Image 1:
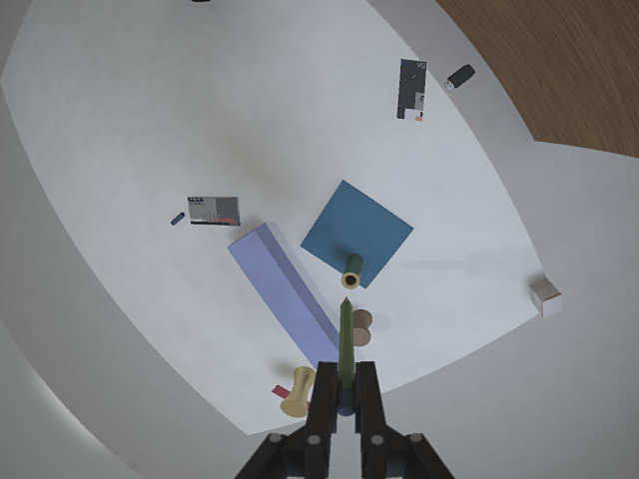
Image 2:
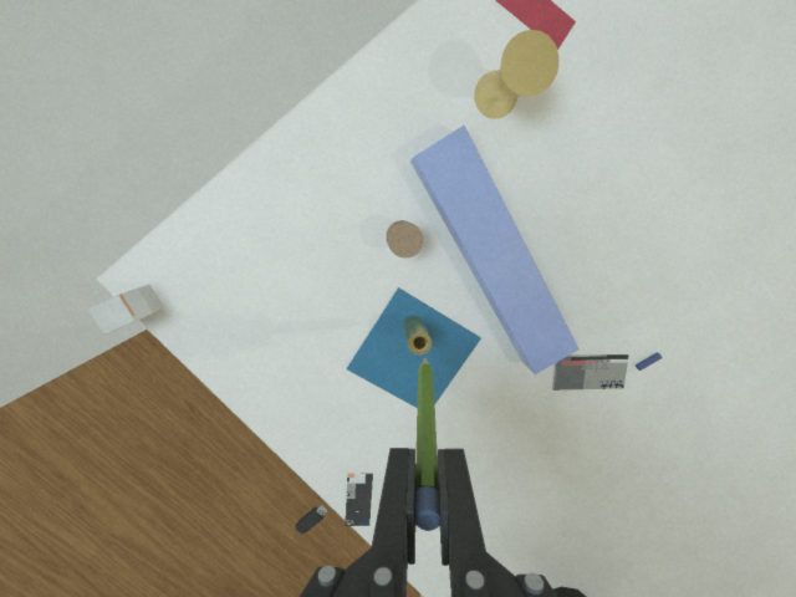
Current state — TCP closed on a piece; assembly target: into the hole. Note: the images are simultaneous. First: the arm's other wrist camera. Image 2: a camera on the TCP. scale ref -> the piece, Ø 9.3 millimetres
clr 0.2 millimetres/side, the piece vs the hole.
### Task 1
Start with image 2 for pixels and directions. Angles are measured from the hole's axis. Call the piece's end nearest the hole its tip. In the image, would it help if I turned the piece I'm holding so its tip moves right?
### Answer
No

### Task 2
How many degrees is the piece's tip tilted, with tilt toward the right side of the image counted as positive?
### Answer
8°

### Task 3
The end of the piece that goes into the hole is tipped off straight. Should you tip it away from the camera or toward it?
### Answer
away

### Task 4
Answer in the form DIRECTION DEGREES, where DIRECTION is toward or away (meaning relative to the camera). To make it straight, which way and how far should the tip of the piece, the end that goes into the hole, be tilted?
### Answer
away 2
